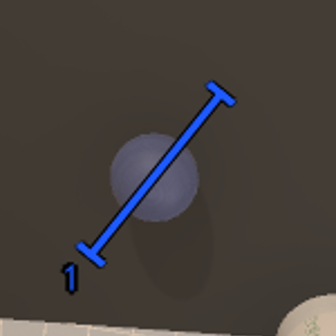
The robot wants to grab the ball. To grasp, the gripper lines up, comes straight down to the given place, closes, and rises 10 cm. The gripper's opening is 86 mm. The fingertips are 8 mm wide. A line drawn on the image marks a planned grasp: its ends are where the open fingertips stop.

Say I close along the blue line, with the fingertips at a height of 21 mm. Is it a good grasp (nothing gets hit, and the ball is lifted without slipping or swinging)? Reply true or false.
true
